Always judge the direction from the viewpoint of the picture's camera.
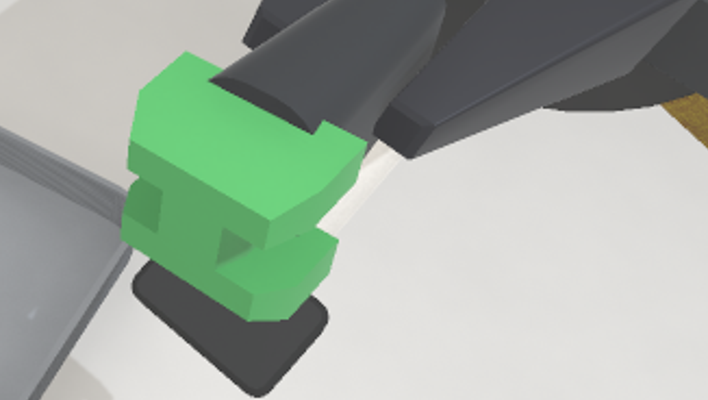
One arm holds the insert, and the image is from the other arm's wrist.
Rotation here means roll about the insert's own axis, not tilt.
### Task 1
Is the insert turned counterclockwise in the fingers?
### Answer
Yes
